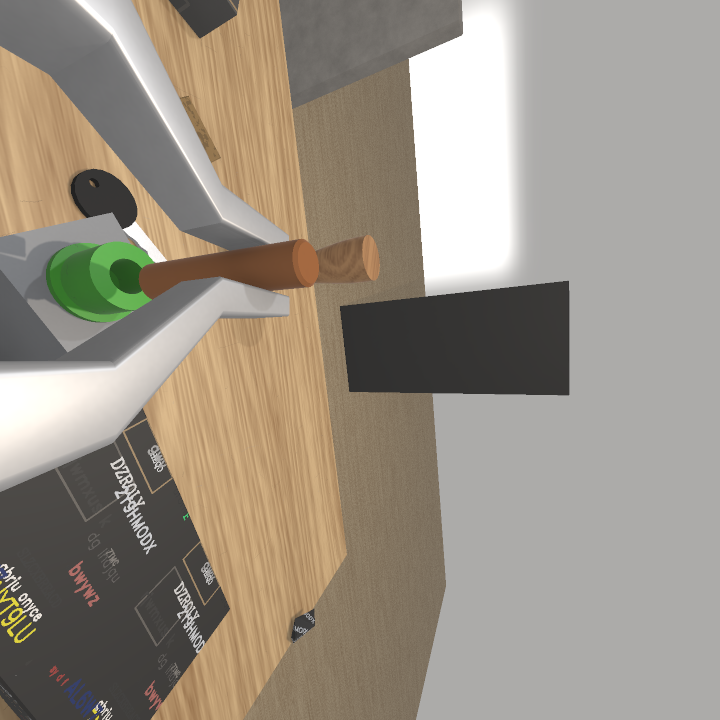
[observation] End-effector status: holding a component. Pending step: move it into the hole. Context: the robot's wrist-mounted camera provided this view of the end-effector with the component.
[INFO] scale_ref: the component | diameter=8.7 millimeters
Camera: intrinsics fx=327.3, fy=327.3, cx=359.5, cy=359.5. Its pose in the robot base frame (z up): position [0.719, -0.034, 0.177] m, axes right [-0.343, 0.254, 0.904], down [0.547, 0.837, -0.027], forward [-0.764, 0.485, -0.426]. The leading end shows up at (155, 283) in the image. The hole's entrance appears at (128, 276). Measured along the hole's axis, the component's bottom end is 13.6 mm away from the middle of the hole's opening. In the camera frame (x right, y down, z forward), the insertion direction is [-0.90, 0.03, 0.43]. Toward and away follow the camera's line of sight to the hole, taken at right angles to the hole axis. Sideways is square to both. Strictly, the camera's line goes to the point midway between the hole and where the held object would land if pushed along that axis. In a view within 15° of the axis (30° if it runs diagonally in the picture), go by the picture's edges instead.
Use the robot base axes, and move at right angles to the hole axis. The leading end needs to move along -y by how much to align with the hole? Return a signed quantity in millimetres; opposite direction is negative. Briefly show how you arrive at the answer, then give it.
Move down in the image ≈ -2.7 mm, along [0.16, 0.99, 0.00]
Move farther from the camera ≈ 3.3 mm, along [-0.99, 0.16, 0.00]
y: -2.7 × 0.99 + 3.3 × 0.16 = -2.1 mm
Answer: 2.1
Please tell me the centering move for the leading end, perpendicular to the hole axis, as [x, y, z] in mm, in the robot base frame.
[-3.7, -2.2, 0.0]
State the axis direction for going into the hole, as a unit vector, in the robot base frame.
[0.00, 0.00, -1.00]
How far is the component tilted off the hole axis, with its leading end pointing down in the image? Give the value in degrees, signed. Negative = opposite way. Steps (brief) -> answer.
Leading end at (155, 283)
30 mm back along its center line: (259, 269)
If it were straight, that would be at (254, 263)
The difference has a component of 7.2 px down in the image
At about 5.42 px/mm, that's 7.2 / 5.42 = 1.3 mm
Its rear end leans asin(1.3 / 30) = 2° that way, so its leading end points up in the image
Answer: -2
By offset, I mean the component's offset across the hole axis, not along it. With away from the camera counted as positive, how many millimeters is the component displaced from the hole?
-3.3 mm
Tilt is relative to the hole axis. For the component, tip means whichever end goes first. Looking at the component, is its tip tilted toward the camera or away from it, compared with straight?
toward
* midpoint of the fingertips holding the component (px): (269, 277)
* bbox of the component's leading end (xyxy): [139, 266, 170, 299]
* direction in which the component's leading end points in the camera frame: [-0.92, 0.00, 0.39]
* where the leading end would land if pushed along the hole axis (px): (121, 290)
